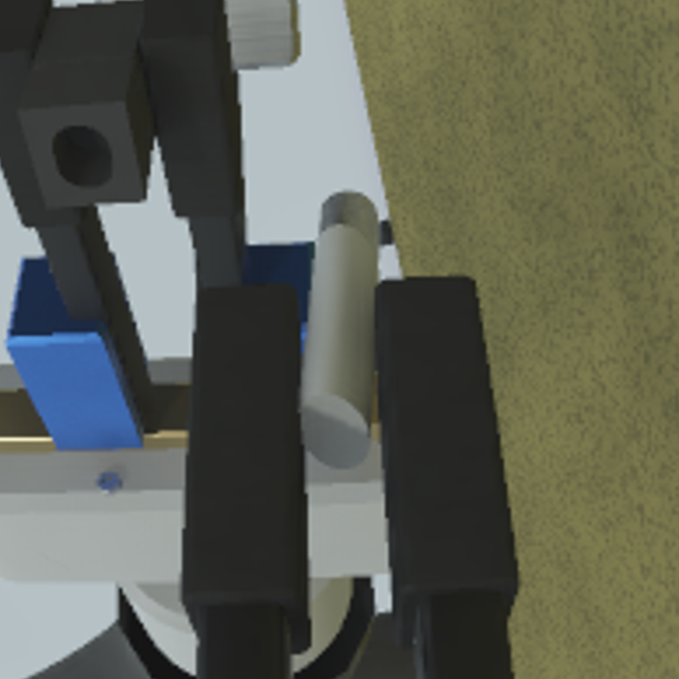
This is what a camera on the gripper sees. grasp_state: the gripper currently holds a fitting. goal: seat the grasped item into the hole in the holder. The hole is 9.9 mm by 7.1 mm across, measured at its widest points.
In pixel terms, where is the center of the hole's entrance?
[83, 157]

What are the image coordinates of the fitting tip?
[351, 219]

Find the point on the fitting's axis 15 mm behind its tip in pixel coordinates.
[342, 322]

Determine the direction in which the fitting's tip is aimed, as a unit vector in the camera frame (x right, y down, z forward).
[0.05, -0.77, 0.64]

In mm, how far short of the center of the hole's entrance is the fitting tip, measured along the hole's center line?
11.2 mm

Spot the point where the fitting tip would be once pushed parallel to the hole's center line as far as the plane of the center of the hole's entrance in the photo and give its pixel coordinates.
[347, 154]

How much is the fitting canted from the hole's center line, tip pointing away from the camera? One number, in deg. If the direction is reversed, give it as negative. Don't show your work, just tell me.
-1

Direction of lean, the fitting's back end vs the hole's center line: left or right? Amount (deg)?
Left, 6°

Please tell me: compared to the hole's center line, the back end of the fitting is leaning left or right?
Left

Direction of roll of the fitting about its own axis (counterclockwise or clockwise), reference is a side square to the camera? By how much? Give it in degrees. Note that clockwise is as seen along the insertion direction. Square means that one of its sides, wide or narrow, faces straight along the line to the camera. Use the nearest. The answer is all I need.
Counterclockwise, 12°

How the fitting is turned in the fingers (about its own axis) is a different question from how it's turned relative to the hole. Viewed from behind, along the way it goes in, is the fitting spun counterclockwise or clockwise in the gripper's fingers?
counterclockwise

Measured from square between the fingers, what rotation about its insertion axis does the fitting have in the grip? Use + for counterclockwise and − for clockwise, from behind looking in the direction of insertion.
8°

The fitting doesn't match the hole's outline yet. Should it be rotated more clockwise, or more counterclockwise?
It should be rotated more clockwise.

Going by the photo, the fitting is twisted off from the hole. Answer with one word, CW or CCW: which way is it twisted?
CCW
